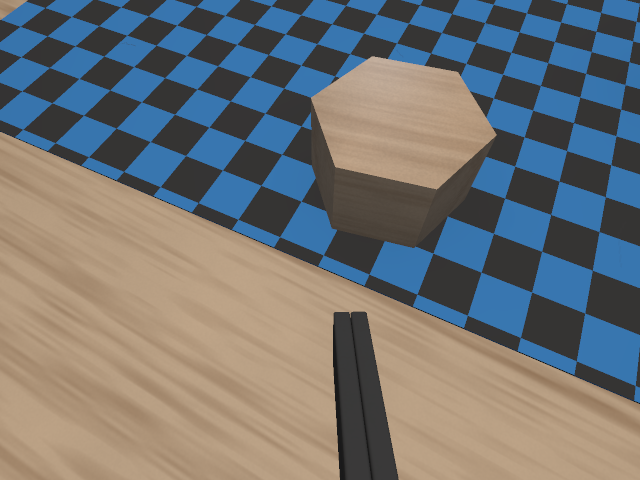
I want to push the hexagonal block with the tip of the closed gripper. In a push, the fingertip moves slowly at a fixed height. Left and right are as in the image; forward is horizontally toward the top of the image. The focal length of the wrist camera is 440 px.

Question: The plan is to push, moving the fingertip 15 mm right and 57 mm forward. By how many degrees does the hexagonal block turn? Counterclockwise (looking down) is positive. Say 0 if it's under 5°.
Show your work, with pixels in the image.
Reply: The push goes from [349, 334] to [384, 183].
In the image, it goes mostly up.
The center of mass is at [393, 152]. Projected to the push's height, it's at [390, 165].
The push's line passes through the center of mass.
Pushing up, through the center of mass, slides it with almost no turn.
Answer: 0
